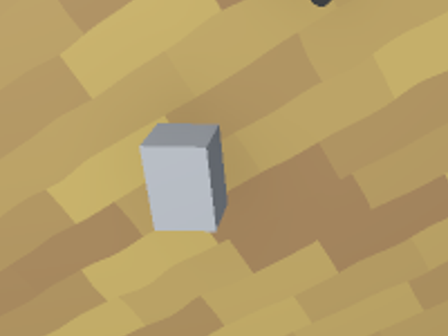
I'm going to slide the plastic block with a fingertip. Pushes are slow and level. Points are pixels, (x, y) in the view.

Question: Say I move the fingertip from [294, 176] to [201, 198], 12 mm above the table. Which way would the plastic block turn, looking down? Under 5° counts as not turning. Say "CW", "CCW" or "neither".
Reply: CW
